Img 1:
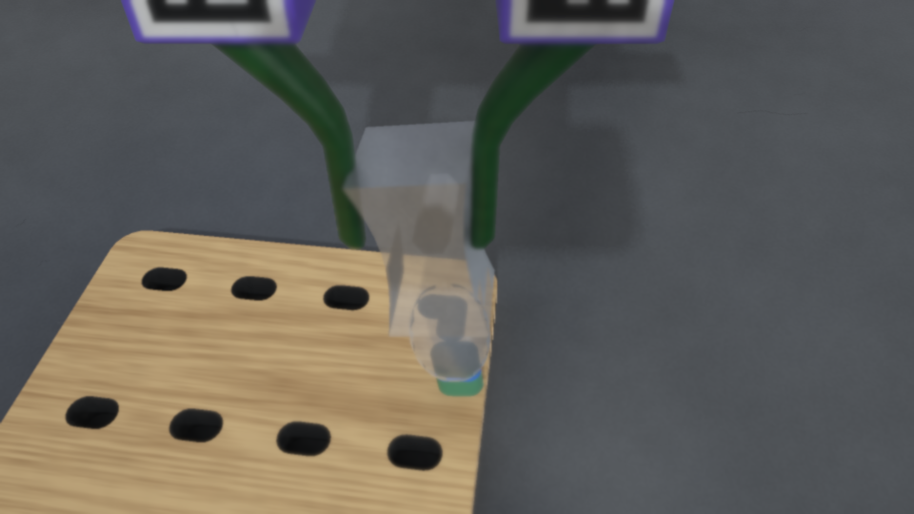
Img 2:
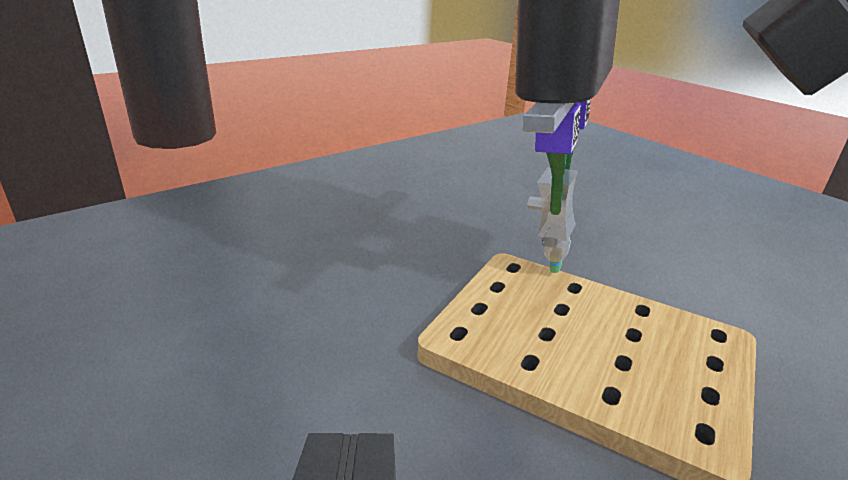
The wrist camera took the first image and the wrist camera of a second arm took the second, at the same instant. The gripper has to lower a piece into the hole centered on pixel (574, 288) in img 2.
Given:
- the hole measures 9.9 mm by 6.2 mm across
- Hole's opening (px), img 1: (414, 452)
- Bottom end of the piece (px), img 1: (461, 385)
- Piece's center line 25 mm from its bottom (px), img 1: (442, 296)
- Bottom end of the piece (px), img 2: (555, 268)
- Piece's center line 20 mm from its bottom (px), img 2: (556, 236)
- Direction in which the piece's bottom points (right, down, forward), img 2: [0.12, 0.83, 0.54]
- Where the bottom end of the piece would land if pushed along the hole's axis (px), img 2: (554, 273)
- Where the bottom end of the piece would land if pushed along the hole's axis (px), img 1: (461, 394)

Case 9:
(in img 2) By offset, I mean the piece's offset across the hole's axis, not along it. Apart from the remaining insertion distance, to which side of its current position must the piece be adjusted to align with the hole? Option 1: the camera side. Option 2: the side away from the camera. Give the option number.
1

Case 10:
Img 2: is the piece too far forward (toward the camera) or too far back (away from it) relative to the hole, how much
too far back, 9.3 mm

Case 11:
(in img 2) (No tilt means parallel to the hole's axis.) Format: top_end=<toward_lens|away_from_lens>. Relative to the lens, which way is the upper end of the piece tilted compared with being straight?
top_end=toward_lens

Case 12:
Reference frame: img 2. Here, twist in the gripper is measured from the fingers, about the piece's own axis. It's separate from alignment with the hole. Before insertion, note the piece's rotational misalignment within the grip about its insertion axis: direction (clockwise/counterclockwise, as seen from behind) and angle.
Clockwise, 6°

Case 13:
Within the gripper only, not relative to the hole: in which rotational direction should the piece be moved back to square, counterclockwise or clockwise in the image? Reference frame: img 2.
Counterclockwise

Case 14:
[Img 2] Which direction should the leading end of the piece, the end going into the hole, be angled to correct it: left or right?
left

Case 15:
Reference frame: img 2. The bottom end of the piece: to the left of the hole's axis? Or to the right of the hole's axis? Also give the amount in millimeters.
11.2 mm left

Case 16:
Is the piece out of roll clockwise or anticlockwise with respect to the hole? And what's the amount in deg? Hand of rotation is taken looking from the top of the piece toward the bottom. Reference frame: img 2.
2° anticlockwise
